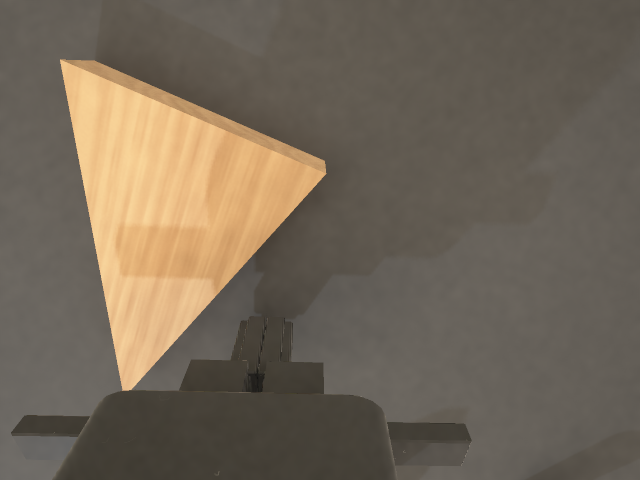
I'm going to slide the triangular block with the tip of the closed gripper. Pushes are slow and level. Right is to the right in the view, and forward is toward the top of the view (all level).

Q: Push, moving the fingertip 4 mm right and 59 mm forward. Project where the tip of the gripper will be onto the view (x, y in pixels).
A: (268, 184)

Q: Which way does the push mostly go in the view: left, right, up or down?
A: up

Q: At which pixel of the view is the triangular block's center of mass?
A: (177, 227)

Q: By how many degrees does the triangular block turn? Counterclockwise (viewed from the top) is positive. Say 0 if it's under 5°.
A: 20

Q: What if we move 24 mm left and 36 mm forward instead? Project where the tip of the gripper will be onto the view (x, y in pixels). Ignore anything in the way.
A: (191, 249)

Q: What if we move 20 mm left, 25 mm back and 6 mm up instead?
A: (221, 387)
